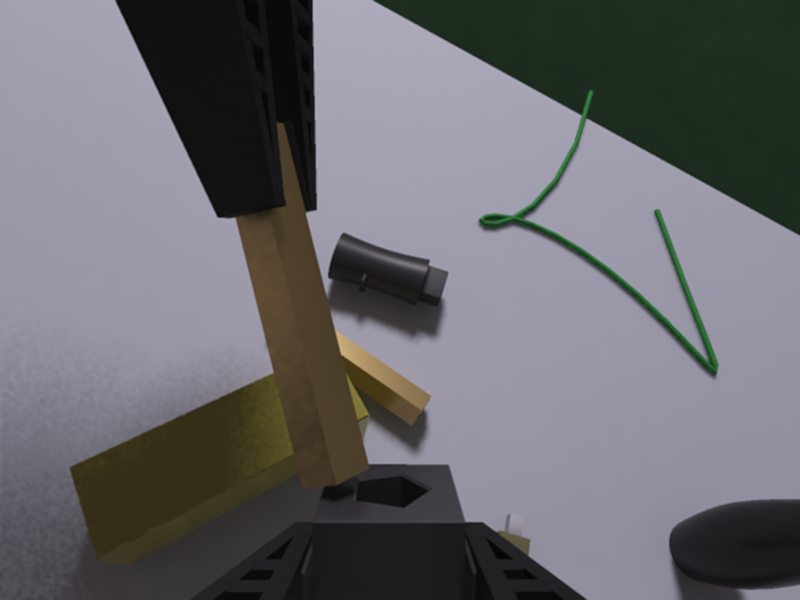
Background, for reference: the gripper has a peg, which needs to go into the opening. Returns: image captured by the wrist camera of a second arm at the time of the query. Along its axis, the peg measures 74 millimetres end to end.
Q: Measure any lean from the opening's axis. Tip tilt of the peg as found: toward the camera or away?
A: As found, the tip is tilted 7° toward the camera.
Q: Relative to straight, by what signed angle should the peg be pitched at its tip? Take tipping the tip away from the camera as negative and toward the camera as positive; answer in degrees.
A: -7°
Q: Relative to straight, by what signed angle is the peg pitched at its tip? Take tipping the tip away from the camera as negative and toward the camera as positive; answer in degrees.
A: +7°
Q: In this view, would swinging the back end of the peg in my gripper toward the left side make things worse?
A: Yes
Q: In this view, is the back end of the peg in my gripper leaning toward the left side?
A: Yes
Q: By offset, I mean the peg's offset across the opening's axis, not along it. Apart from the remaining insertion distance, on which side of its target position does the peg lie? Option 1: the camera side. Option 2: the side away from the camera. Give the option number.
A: 2
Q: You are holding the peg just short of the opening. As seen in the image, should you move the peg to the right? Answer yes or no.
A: Yes
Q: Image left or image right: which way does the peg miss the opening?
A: Image left
